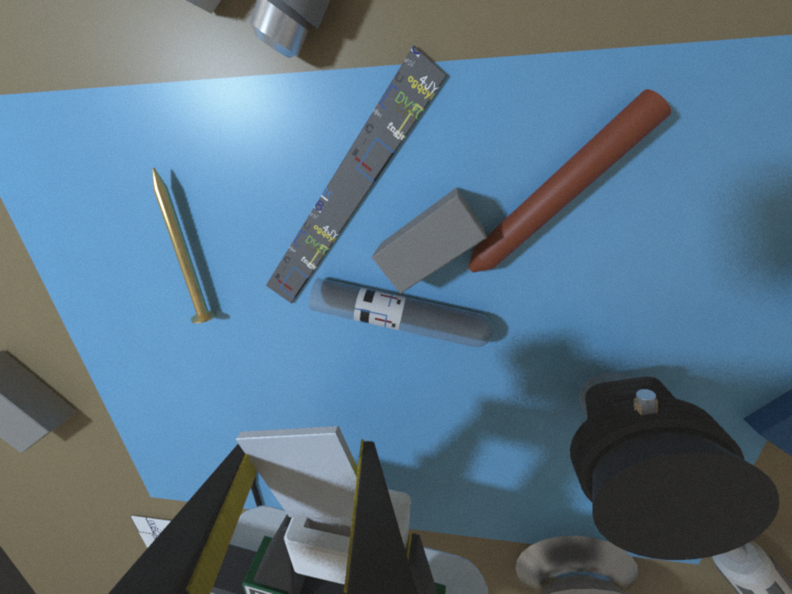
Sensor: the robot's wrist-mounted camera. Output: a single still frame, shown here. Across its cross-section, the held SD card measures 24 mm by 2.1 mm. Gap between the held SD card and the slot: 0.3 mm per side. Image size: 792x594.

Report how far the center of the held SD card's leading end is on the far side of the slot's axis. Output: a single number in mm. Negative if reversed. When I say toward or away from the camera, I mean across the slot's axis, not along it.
-1

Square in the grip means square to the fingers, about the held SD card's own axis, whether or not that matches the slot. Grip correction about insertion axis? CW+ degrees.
-7°

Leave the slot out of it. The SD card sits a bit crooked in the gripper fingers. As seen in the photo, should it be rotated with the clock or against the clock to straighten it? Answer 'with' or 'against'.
against

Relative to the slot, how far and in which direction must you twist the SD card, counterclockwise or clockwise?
Twist it 4° clockwise.

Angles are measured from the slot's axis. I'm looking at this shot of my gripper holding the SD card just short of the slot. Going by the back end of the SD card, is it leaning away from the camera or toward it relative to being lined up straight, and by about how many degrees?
Away from the camera, 6°

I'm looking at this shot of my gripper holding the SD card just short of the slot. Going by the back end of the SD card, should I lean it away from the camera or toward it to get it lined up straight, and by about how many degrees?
Toward the camera, 6°
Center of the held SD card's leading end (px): [332, 513]
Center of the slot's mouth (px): [345, 530]
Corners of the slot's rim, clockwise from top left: [307, 517], [388, 534], [386, 545], [303, 527]
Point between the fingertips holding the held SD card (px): [310, 449]
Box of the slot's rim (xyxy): [303, 517, 388, 545]
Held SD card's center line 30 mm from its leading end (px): [289, 438]
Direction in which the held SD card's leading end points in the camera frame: [0.23, 0.85, 0.47]
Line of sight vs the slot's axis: 25 degrees

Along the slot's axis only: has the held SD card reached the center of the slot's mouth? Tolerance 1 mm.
No
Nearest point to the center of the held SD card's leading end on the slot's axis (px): [342, 504]
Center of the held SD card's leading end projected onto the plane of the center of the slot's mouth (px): [336, 539]
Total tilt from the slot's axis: 14 degrees
